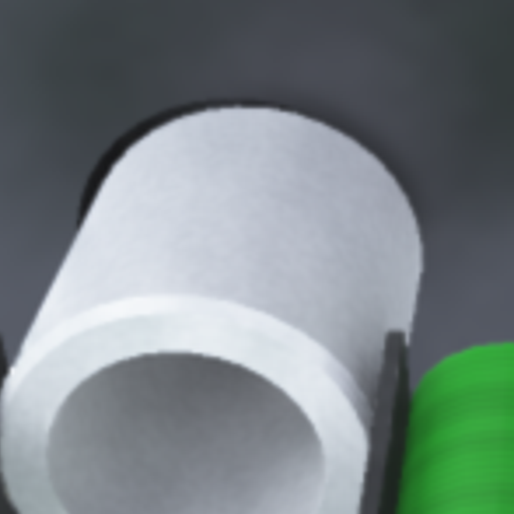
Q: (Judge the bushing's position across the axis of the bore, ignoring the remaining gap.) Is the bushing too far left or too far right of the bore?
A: right
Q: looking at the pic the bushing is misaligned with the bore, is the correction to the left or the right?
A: to the left
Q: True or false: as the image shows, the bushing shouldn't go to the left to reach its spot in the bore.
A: False
